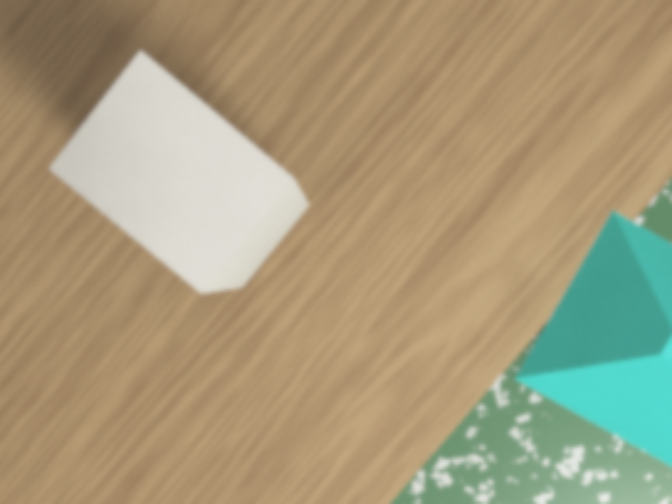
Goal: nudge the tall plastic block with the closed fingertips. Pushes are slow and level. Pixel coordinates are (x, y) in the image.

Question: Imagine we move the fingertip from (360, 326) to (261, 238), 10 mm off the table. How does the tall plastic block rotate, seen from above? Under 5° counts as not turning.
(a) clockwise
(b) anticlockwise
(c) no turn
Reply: c
